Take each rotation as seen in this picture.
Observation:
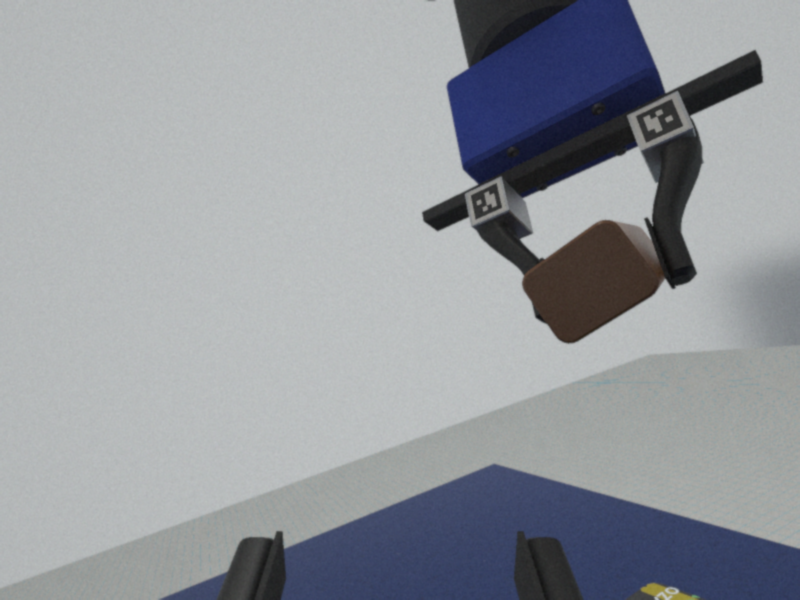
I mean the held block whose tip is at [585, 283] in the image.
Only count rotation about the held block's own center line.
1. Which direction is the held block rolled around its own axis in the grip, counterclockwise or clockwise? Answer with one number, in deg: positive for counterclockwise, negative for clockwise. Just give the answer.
15
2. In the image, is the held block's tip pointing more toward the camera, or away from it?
toward
